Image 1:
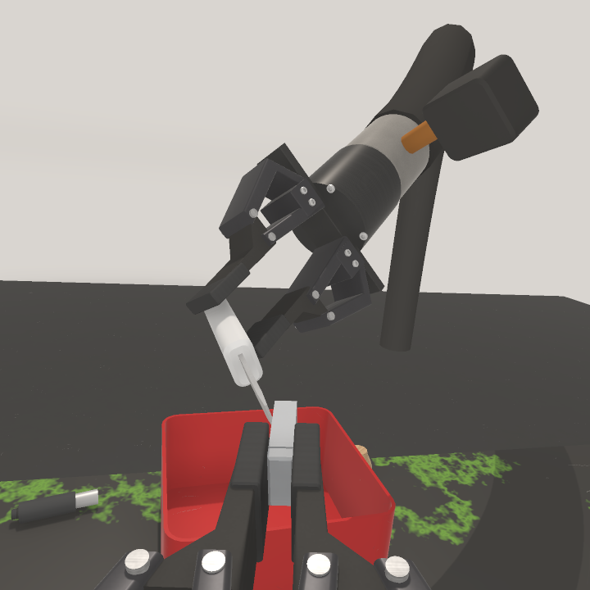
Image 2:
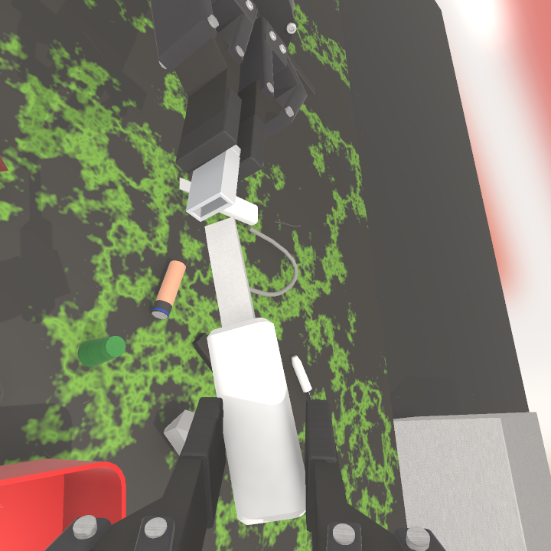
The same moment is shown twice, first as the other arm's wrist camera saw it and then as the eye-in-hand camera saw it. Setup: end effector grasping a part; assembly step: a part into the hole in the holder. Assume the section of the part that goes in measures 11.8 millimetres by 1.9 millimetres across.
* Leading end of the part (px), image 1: (270, 417)
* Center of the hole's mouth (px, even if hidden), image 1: (286, 421)
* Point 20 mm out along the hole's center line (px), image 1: (289, 390)
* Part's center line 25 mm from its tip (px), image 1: (252, 381)
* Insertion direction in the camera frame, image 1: [-0.04, 0.34, -0.94]
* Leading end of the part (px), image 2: (219, 221)
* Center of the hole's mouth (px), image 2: (209, 208)
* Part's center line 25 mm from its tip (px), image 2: (231, 287)
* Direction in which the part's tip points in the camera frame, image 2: [-0.21, -0.94, 0.27]
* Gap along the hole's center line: 2.5 mm
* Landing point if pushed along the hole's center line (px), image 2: (220, 216)
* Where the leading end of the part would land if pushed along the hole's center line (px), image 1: (270, 422)

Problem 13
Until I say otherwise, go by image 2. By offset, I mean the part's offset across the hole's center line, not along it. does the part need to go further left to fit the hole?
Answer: yes

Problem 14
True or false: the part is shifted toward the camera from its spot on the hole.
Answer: False

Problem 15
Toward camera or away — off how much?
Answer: 3.7 mm away from the camera.

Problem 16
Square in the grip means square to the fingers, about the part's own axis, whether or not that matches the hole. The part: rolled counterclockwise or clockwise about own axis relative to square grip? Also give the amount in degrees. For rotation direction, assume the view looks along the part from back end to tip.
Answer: 16.7 degrees counterclockwise

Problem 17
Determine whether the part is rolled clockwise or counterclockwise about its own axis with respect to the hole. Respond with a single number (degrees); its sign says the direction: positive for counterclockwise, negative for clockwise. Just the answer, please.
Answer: -17.0

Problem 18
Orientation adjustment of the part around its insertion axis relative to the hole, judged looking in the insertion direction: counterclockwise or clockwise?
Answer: counterclockwise

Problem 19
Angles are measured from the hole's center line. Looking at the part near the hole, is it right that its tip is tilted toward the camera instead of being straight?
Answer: Yes

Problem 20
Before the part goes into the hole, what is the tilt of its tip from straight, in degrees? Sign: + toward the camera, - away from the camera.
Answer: +13.7°

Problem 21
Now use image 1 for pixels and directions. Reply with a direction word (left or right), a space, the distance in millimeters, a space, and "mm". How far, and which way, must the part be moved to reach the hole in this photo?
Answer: right 5.4 mm

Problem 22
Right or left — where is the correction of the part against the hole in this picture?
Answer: Right
